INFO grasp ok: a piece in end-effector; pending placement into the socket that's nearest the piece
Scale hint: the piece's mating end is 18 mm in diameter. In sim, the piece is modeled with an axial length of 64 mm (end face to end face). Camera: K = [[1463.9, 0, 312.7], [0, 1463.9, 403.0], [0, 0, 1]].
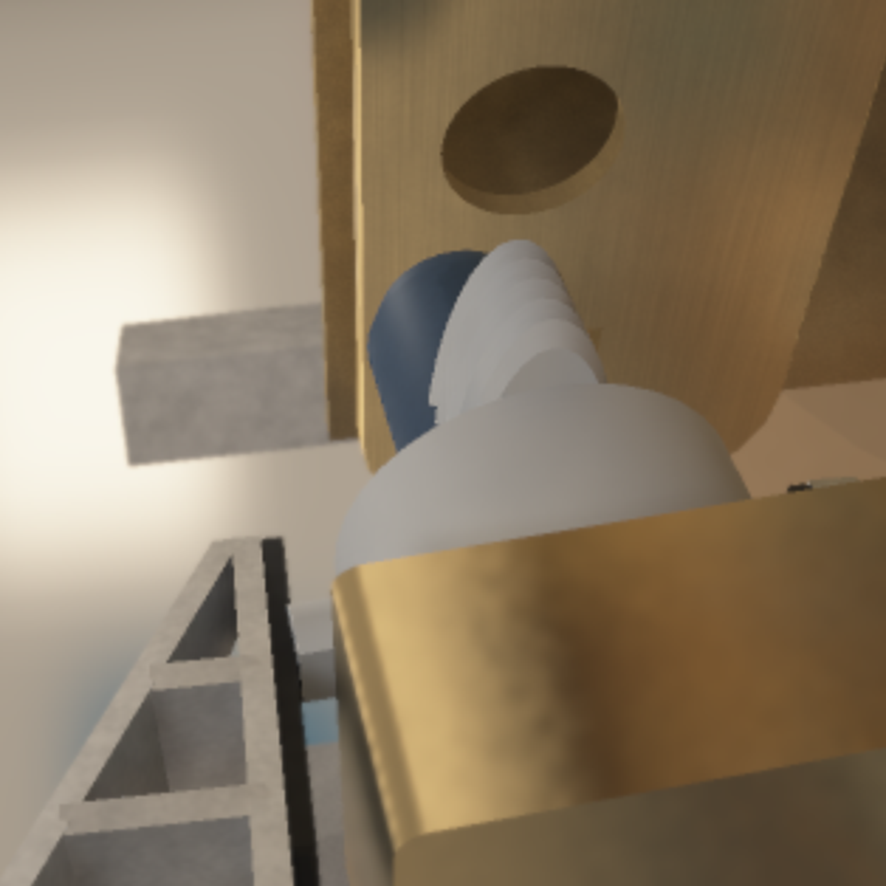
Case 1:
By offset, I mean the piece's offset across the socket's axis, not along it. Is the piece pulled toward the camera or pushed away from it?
pulled
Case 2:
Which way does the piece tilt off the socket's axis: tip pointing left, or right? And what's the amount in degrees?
Left, 4.4°
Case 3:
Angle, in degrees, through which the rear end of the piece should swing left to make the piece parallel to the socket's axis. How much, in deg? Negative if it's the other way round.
+4.4
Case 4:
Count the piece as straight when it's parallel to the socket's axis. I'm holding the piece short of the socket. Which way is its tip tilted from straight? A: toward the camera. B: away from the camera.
B
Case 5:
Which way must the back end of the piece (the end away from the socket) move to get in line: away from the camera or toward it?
Away from the camera
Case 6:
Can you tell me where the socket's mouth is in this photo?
(533,143)
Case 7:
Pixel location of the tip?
(451,309)
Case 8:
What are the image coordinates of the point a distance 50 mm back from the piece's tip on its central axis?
(618,756)
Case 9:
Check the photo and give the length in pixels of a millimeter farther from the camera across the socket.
6.9
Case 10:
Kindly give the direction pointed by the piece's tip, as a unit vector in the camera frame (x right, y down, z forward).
[-0.18, -0.69, 0.70]
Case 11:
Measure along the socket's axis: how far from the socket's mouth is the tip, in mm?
26 mm
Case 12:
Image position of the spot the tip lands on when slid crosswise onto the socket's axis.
(590,311)
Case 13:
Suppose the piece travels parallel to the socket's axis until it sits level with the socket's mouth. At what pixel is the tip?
(407,139)
